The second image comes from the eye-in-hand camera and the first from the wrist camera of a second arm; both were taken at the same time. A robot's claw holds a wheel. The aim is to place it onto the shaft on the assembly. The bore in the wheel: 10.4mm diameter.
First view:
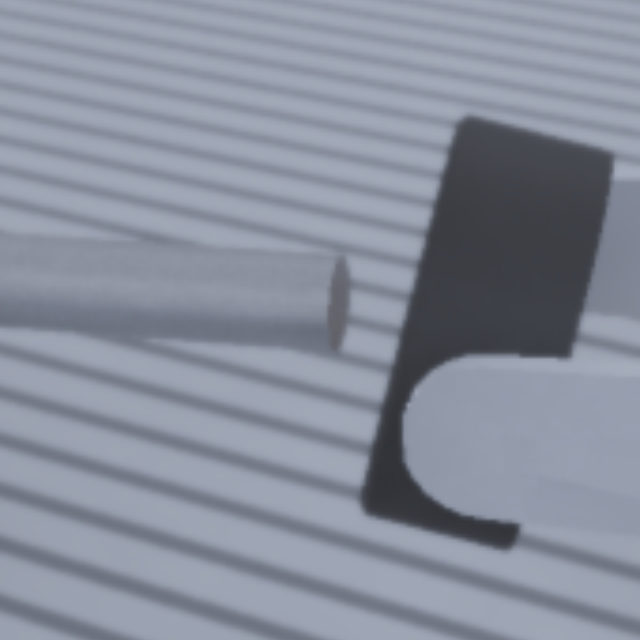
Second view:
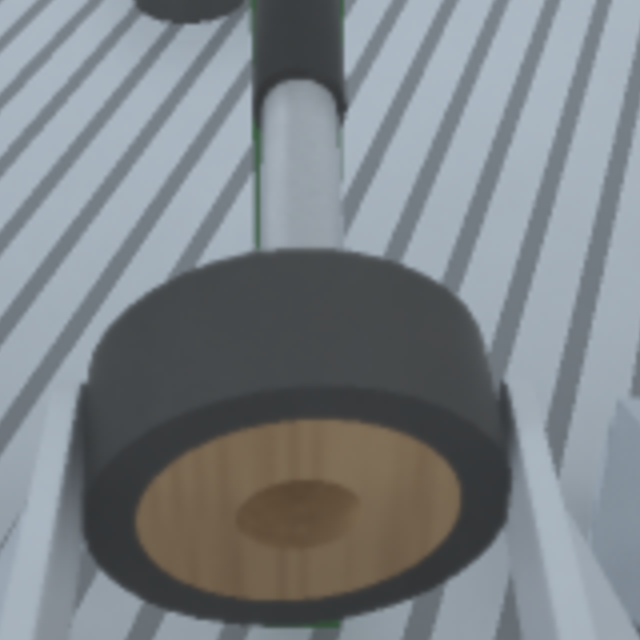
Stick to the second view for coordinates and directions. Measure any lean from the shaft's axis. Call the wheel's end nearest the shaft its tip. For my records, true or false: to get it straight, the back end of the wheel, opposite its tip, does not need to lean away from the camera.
True
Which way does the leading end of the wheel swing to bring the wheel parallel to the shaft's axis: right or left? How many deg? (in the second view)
Right, 4 degrees
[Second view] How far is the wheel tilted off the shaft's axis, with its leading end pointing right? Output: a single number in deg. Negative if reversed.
-4
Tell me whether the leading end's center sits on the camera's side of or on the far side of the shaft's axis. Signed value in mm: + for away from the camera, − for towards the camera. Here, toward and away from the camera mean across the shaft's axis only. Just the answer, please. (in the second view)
0
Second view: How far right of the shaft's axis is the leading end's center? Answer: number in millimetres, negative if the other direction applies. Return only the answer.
-2
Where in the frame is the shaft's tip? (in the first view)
(339, 303)
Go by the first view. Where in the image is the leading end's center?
(408, 313)
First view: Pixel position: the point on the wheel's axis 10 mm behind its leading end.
(521, 342)
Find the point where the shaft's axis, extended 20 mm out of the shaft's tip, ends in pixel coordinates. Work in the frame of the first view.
(568, 320)
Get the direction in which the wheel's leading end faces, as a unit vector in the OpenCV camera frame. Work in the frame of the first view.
[-0.97, -0.25, 0.01]
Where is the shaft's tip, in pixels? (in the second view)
(303, 324)
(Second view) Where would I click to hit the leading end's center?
(287, 371)
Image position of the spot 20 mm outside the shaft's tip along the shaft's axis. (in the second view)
(306, 494)
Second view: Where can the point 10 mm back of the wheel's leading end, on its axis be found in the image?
(296, 476)
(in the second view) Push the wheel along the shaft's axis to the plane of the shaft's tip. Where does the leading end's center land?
(286, 321)
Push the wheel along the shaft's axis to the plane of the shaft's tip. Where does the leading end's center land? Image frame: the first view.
(335, 307)
